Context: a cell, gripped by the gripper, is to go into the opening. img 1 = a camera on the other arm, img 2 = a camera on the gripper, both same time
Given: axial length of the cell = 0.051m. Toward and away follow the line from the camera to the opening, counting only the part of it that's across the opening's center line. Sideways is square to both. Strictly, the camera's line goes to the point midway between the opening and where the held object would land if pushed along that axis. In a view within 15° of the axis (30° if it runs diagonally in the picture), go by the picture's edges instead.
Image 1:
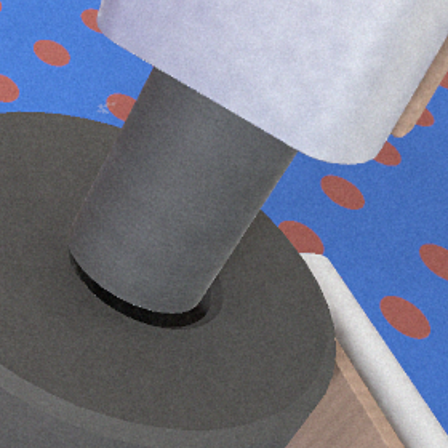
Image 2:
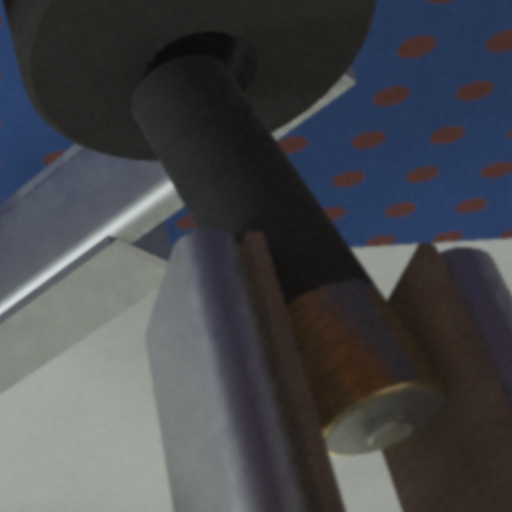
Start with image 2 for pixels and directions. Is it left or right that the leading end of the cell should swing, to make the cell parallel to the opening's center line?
Right
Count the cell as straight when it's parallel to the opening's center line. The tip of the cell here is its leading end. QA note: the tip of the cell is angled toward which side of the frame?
Left
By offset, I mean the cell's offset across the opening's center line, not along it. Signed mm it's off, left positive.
3.5 mm
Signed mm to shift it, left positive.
-3.5 mm
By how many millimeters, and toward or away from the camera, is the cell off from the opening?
1.8 mm toward the camera.
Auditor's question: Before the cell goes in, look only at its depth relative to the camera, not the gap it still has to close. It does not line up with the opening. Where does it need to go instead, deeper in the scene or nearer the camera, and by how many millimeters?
Deeper in the scene, 1.8 mm
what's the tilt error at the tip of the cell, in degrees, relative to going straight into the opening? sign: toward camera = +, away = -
+4°
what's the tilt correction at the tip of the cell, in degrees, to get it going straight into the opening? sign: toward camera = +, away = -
-4°
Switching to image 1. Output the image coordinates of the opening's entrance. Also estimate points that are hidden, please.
[143, 267]
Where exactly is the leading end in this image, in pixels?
[131, 264]
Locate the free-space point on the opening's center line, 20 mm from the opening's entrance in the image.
[207, 138]
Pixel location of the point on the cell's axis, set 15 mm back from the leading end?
[192, 160]
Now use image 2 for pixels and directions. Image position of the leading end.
[178, 90]
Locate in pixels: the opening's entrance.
[199, 74]
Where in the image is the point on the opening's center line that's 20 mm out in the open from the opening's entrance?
[246, 180]
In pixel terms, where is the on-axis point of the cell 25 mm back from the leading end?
[266, 231]
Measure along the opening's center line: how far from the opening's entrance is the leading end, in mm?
3.0 mm
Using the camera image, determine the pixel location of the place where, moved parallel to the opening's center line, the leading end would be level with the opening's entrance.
[172, 75]
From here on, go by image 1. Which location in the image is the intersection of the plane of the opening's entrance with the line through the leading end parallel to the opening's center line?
[123, 282]
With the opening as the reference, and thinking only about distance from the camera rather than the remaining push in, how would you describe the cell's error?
Closer to the camera than the target
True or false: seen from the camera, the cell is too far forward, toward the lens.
True
